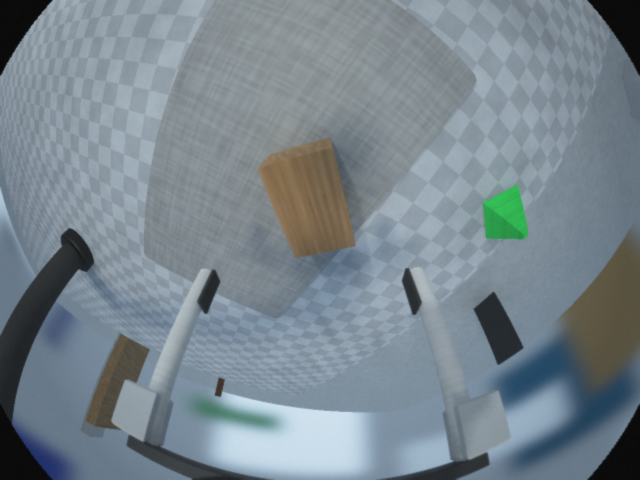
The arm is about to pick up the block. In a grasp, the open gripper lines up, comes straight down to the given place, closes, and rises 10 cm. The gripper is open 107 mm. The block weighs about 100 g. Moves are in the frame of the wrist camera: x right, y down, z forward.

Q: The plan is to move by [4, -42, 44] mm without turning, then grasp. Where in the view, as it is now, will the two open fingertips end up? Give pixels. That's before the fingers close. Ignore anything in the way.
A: [247, 212] and [387, 210]

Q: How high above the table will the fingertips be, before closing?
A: 38 mm

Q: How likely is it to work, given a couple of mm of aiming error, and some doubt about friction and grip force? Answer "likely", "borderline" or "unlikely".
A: borderline
